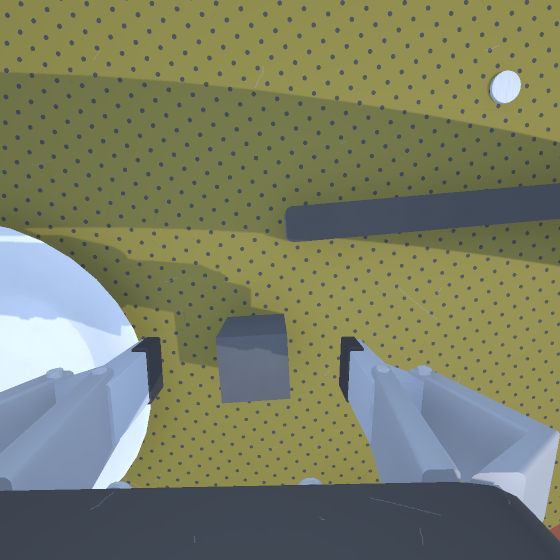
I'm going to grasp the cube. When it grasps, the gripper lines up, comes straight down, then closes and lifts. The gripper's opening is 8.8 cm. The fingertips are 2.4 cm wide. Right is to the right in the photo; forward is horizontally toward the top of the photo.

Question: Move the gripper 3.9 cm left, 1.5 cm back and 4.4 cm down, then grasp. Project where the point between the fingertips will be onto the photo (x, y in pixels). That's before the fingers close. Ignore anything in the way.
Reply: (197, 354)

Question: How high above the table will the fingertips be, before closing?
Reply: 2.2 cm

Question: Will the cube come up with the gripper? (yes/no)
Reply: no

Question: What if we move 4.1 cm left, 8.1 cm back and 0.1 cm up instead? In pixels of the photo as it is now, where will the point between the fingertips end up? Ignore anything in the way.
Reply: (177, 505)

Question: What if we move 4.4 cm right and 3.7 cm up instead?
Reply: (365, 406)
